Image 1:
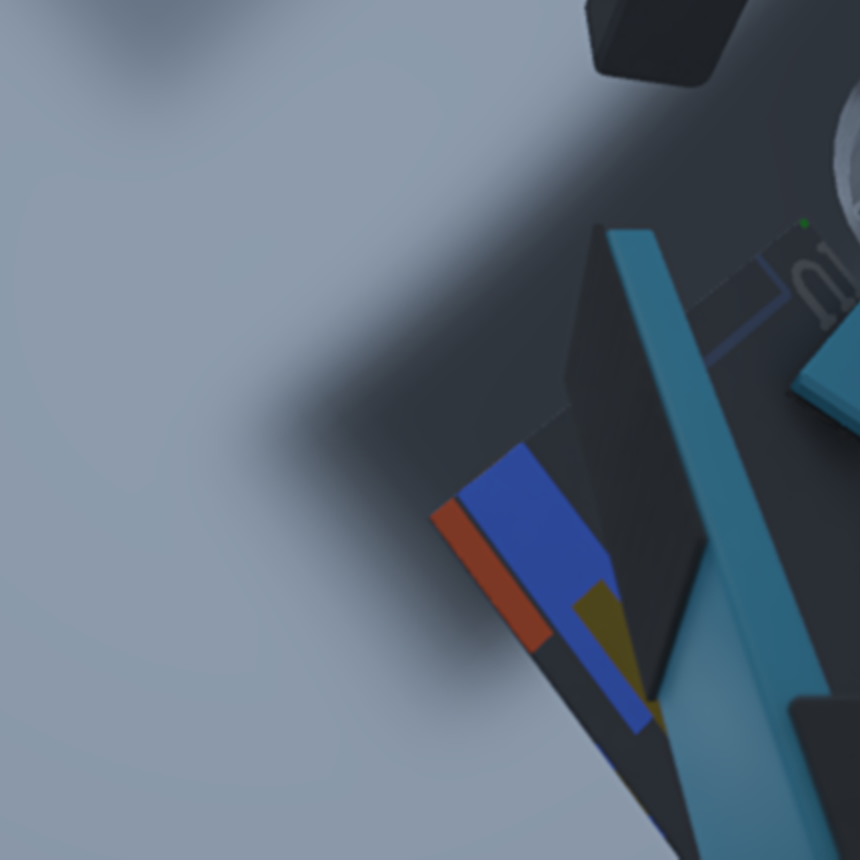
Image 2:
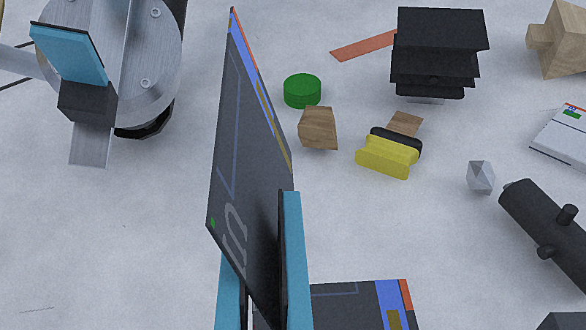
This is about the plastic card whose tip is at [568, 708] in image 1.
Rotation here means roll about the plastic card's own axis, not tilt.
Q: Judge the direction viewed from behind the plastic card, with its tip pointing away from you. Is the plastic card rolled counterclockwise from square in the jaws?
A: yes
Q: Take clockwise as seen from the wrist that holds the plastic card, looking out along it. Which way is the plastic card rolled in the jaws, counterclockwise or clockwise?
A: counterclockwise
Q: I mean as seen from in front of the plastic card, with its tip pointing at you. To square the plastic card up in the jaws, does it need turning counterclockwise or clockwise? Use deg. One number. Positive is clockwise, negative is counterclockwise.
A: -20
